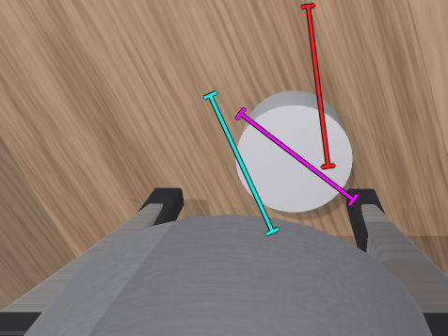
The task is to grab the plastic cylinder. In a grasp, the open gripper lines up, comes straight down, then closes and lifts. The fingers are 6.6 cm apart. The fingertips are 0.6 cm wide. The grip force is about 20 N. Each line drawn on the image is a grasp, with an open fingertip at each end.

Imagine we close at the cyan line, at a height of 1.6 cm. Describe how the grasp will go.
A finger catches its edge, and pushes it aside.
